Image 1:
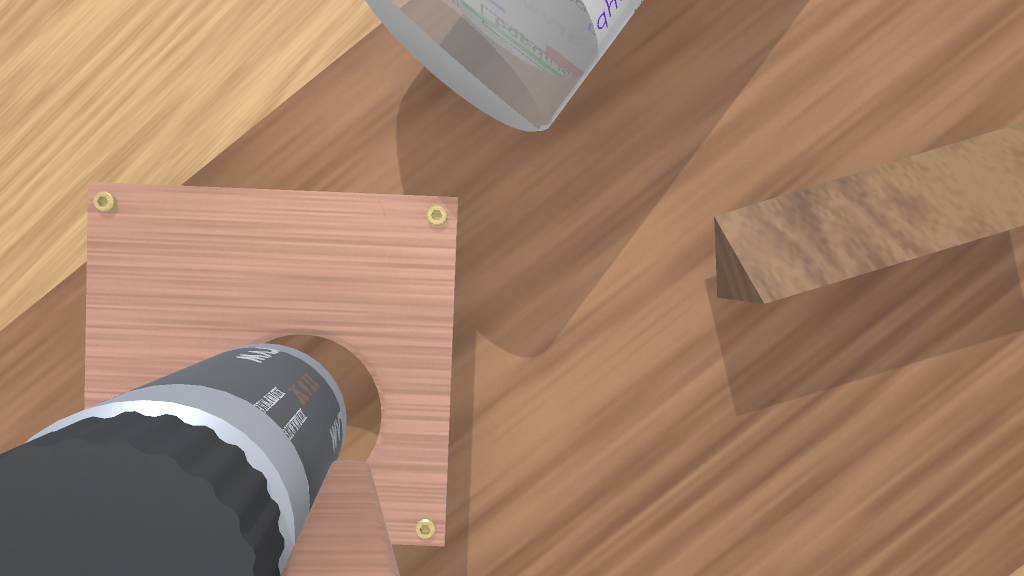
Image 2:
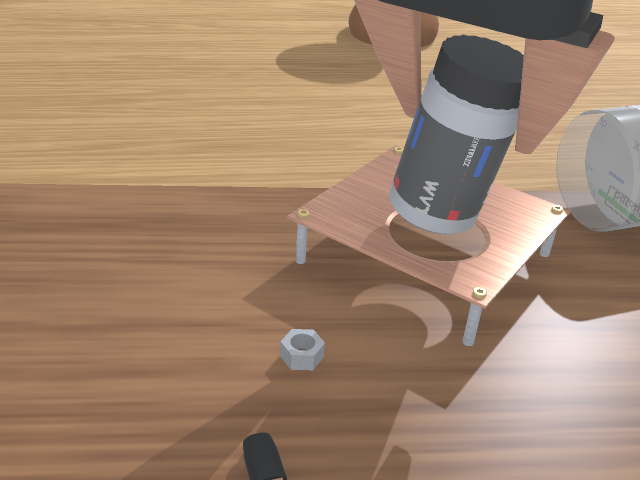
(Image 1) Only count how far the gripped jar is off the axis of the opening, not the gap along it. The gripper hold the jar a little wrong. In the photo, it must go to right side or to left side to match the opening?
Right side

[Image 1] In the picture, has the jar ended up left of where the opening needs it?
Yes

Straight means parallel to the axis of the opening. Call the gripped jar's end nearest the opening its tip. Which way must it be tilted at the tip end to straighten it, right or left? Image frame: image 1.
right

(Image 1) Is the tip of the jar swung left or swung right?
It's swung left.

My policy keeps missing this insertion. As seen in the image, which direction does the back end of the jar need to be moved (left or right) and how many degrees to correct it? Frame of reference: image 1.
Left, 10 degrees

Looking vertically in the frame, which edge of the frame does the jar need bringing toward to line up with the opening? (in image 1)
The bottom edge

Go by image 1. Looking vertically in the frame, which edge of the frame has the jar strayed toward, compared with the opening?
The top edge
